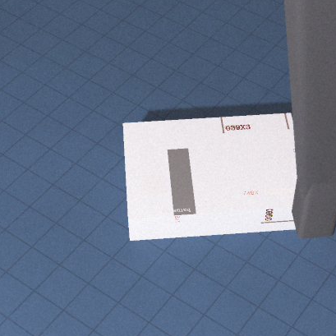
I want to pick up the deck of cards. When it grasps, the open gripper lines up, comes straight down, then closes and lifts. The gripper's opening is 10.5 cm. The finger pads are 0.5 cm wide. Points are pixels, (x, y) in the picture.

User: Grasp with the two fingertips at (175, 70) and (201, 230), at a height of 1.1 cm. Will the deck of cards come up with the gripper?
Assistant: Yes
